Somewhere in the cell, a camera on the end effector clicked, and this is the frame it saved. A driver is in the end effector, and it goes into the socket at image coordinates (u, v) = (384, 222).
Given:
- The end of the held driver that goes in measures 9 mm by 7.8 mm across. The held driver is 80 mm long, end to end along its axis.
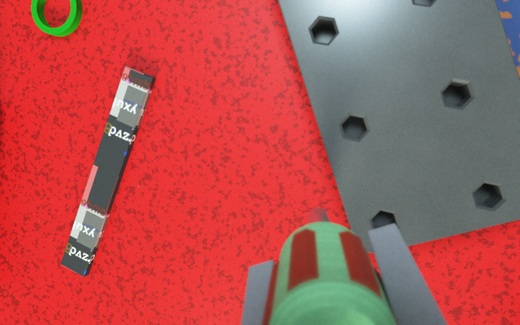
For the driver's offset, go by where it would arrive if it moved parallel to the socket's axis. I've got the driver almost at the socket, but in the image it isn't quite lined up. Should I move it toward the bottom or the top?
bottom
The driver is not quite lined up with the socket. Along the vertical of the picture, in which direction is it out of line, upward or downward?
Upward
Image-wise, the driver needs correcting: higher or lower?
Lower
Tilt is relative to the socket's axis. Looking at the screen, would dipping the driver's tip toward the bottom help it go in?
Yes
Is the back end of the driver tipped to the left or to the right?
right
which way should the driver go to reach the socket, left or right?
right
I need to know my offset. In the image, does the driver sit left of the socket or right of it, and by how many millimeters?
Left of it, 25 mm
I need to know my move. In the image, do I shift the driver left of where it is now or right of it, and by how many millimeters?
Right of it, 25 mm
